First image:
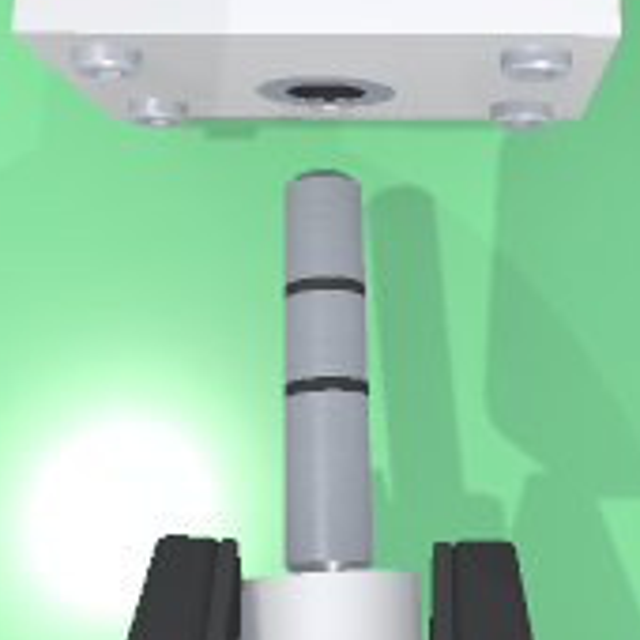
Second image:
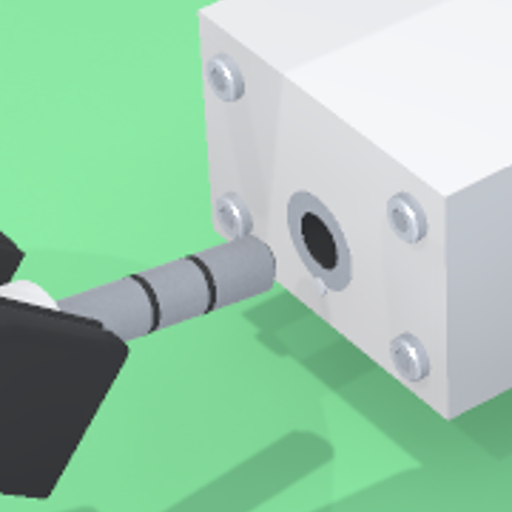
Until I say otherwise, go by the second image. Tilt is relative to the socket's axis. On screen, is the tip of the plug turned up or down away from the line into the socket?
down
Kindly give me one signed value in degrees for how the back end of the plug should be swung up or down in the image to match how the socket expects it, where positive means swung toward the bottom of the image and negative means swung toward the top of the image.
+5°
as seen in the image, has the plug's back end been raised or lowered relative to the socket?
it's been raised.
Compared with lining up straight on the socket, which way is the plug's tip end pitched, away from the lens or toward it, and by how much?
Away from the lens, 10°
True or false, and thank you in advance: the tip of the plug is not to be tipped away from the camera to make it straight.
True
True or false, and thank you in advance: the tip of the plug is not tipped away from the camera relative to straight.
False
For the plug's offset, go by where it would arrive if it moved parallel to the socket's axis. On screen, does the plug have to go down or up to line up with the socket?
Down
